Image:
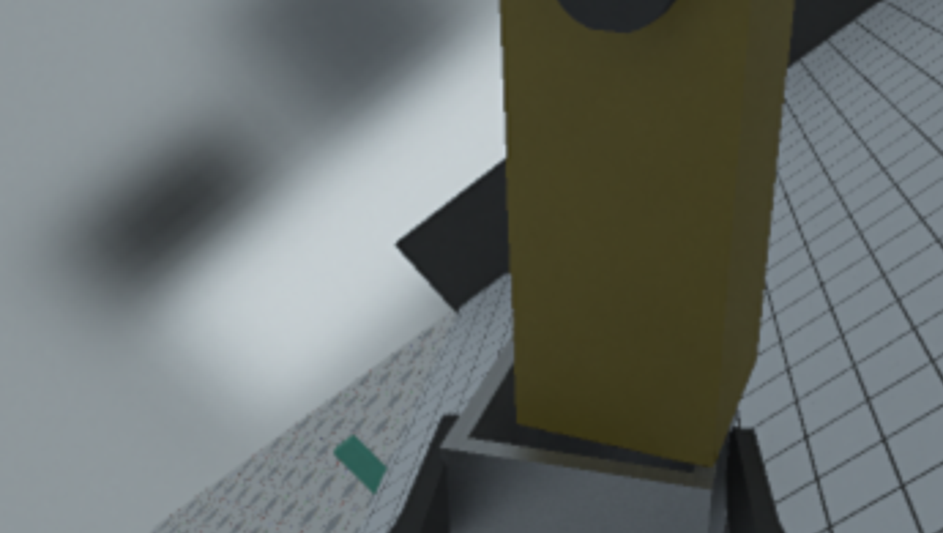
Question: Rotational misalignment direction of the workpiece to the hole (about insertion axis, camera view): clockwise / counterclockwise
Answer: clockwise
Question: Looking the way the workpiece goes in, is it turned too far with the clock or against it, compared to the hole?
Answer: With it
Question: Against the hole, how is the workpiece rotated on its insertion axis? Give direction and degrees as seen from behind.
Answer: Clockwise 6°
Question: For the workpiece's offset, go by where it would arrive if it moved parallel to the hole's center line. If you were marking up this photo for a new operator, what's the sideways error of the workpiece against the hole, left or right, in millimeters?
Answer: Right, 6.2 mm
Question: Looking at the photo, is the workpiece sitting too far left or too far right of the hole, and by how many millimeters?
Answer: Too far right, 6.2 mm
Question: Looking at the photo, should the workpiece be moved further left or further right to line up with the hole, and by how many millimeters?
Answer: Further left, 6.2 mm
